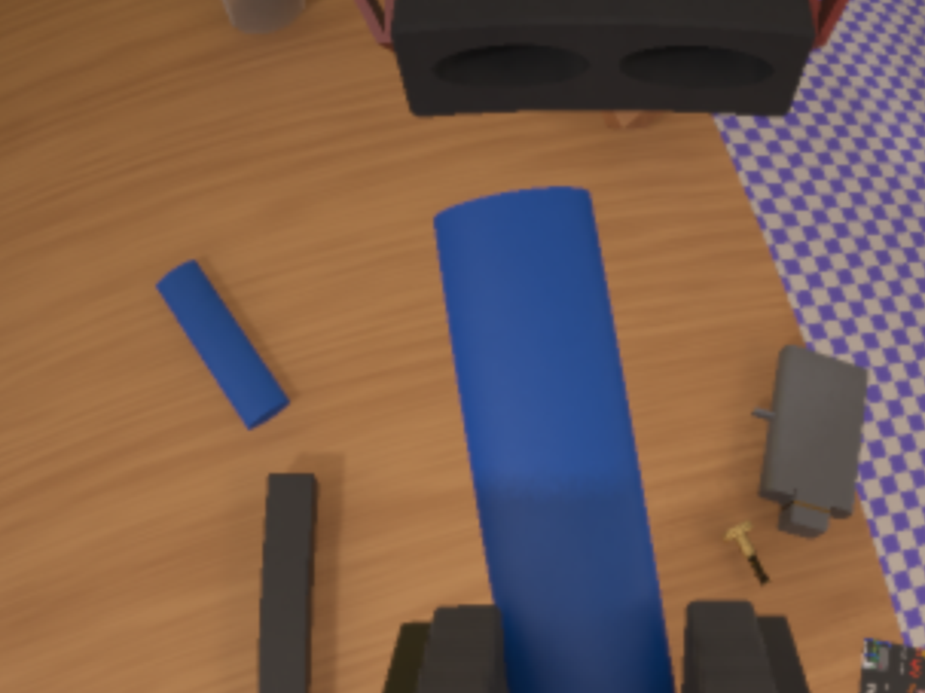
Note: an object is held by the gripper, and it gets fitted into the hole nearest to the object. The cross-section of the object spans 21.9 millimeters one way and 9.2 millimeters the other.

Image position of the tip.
(511, 205)
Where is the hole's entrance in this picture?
(510, 66)
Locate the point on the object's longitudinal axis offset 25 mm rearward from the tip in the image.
(538, 371)
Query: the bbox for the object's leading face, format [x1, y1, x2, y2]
[433, 186, 588, 224]
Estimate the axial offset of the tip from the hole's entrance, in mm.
23
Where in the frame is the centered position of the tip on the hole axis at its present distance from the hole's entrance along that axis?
(506, 188)
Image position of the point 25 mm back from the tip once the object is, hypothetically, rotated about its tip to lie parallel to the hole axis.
(508, 365)
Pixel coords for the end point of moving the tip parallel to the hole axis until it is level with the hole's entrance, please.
(514, 85)
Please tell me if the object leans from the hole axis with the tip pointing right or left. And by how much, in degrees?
9° left
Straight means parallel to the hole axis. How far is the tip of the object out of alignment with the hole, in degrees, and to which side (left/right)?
9 degrees, left
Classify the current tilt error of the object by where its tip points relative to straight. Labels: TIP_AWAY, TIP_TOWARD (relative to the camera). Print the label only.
TIP_TOWARD
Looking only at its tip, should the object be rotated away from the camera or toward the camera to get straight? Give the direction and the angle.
Away from the camera, 7°
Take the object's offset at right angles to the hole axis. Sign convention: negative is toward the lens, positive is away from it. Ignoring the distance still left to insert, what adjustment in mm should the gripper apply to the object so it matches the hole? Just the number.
-4
